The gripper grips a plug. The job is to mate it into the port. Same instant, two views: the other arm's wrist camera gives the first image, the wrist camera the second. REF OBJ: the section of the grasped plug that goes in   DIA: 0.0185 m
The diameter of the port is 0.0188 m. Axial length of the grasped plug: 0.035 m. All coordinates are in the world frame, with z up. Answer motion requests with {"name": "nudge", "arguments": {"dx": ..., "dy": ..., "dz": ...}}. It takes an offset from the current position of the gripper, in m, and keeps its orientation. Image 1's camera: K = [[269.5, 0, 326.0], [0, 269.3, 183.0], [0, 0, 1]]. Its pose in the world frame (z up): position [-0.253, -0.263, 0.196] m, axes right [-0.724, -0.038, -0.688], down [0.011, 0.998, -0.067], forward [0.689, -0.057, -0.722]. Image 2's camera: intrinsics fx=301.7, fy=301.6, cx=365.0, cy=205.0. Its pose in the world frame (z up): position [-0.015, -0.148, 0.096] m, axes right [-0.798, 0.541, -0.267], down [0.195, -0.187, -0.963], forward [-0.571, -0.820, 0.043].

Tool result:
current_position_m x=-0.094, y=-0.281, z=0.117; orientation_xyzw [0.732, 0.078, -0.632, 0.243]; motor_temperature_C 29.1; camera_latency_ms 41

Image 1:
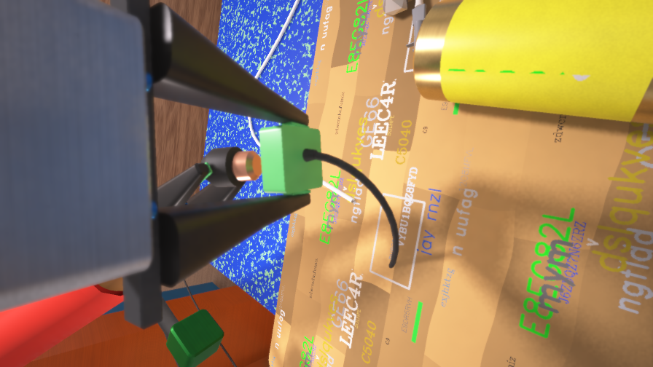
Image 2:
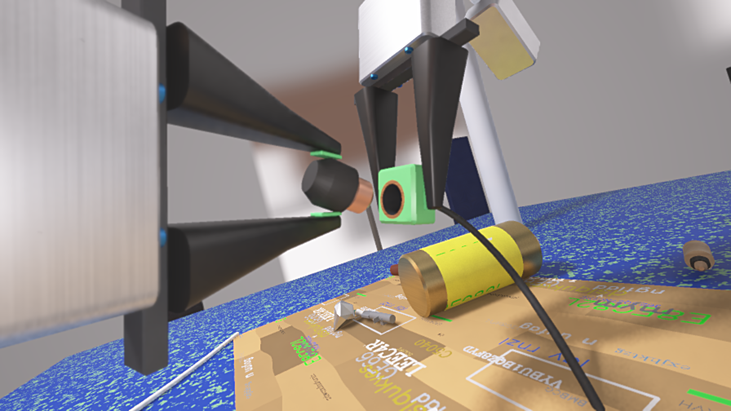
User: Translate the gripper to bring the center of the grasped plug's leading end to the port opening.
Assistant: {"name": "nudge", "arguments": {"dx": -0.021, "dy": -0.004, "dz": -0.003}}
